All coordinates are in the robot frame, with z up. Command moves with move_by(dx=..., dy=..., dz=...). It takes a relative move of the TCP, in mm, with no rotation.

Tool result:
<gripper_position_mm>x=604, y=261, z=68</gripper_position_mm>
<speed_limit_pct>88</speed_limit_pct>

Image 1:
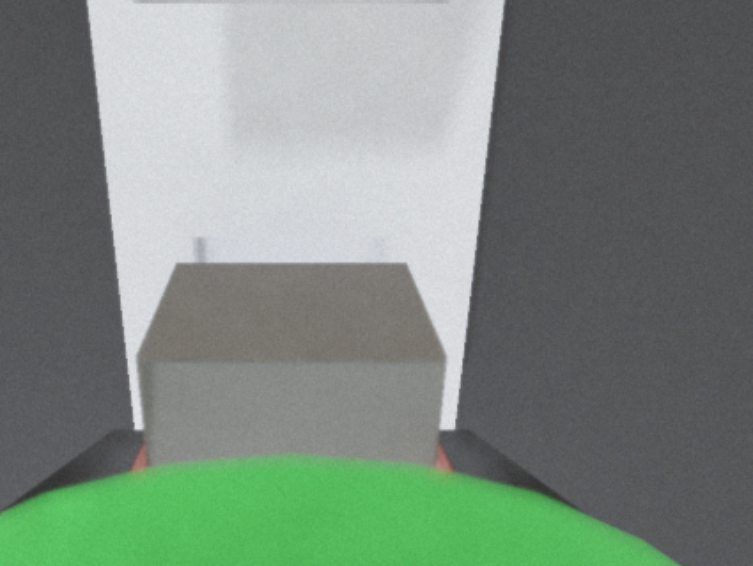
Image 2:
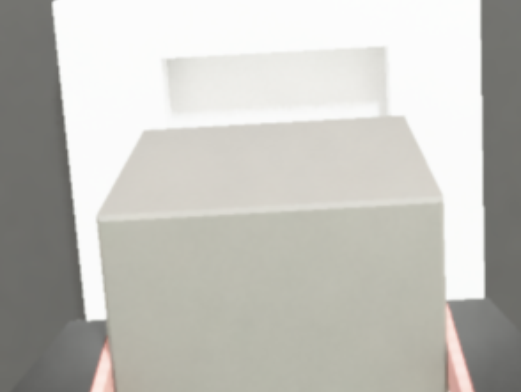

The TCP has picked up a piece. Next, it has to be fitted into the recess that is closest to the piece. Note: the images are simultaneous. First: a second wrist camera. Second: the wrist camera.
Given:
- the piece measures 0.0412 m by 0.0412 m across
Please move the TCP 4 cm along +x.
move_by(dx=40, dy=0, dz=0)
